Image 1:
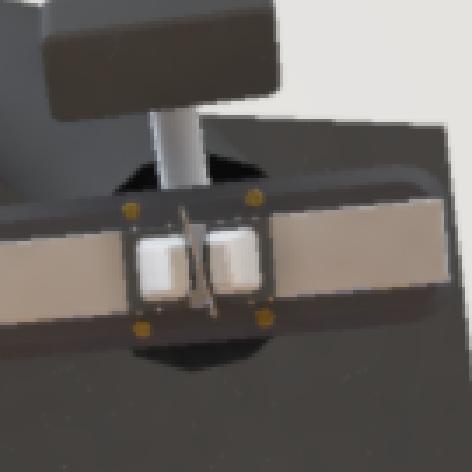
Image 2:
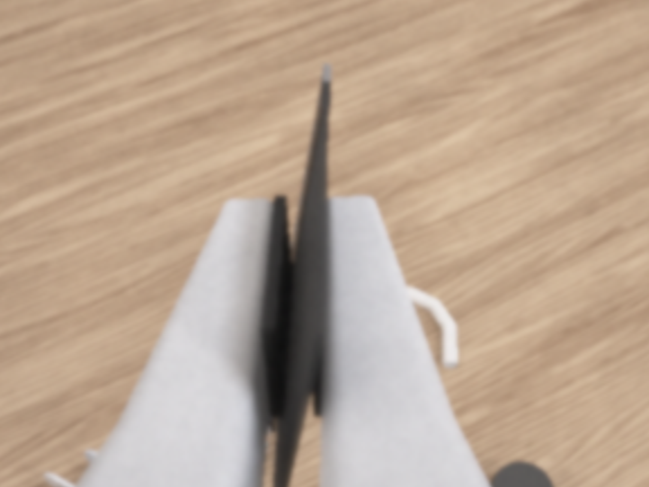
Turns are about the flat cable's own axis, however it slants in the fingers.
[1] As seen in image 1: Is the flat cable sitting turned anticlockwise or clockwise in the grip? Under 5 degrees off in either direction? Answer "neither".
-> anticlockwise

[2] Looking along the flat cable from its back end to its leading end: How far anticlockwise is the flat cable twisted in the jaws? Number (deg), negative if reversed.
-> -11.7

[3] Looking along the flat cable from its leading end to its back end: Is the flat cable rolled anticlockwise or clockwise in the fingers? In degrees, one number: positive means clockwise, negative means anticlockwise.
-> -11.7

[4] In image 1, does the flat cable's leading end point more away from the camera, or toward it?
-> toward

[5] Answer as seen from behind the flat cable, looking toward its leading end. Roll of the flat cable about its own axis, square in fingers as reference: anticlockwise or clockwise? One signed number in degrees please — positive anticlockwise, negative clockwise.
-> -11.7
